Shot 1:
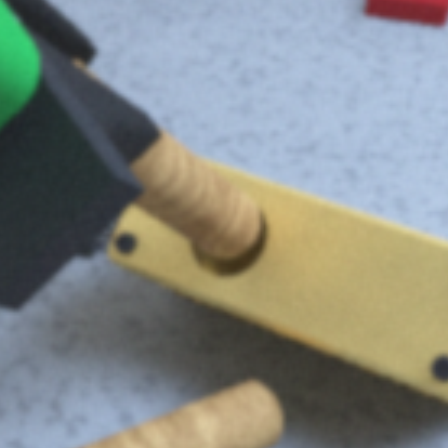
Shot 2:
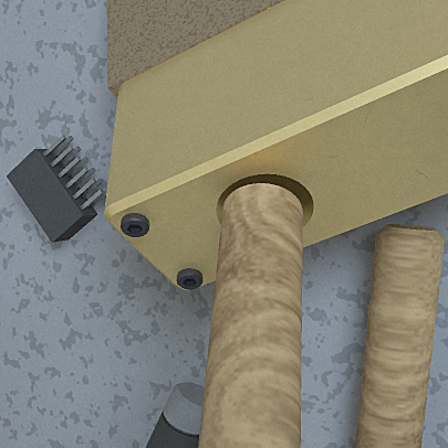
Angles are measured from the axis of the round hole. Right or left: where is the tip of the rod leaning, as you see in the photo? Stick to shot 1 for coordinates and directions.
right
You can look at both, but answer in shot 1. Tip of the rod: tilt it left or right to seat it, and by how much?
Left by 3°
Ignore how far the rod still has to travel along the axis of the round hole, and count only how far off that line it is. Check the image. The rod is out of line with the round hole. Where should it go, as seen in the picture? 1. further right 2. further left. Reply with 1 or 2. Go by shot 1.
2
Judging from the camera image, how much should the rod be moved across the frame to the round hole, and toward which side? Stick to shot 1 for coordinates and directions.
1.4 mm toward the left
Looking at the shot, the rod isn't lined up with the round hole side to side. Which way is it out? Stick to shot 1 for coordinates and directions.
Right
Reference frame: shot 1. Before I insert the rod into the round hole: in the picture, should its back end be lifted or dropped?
Dropped
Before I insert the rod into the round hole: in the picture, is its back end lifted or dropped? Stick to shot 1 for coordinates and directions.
Lifted
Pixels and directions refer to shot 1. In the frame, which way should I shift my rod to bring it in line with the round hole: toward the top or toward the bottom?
bottom
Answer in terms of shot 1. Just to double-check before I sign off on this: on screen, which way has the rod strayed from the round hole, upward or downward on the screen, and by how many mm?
Upward, 1.6 mm
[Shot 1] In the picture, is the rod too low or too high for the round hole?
It's too high in the picture.
